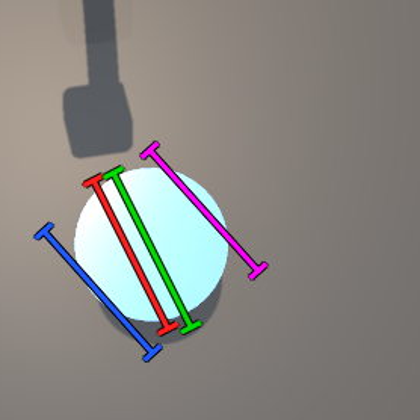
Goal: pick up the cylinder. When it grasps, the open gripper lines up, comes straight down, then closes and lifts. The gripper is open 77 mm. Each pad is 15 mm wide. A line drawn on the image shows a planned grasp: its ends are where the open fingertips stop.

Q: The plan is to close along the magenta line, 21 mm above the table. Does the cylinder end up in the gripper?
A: No
